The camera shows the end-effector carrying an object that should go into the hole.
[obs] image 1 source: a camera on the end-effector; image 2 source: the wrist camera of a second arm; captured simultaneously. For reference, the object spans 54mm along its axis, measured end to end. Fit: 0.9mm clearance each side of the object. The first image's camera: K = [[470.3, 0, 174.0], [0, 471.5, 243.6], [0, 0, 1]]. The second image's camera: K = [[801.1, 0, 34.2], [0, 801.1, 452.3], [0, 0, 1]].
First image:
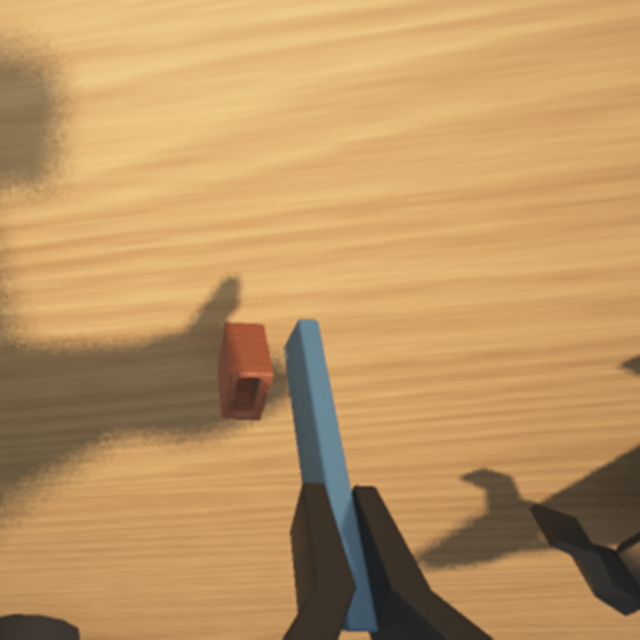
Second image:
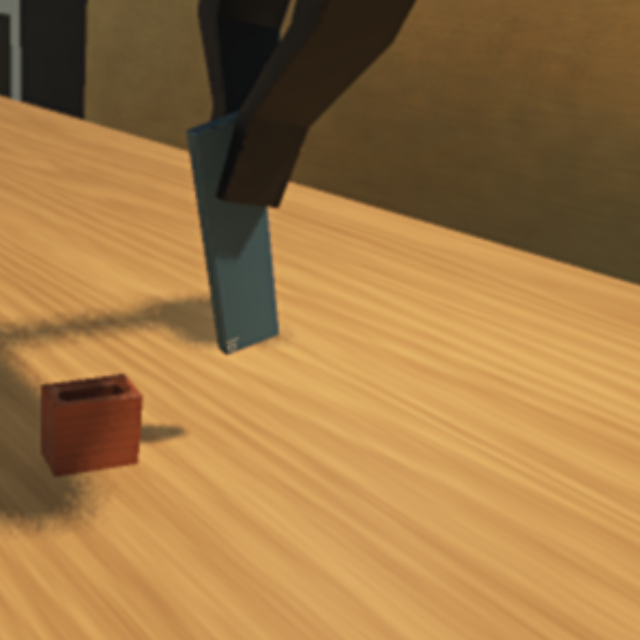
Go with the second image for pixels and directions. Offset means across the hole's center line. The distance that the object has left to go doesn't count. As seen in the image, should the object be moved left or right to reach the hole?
Left
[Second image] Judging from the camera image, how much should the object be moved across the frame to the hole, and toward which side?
37 mm toward the left
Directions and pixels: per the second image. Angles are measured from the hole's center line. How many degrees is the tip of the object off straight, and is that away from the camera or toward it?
8°, away from the camera
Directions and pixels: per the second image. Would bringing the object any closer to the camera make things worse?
No
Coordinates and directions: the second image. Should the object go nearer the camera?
Yes
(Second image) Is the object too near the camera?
No
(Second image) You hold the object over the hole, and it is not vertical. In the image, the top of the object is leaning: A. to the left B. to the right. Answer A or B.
A
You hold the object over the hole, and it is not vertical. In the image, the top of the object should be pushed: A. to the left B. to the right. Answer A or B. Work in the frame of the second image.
B
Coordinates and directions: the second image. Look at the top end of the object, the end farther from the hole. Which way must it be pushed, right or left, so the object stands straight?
Right
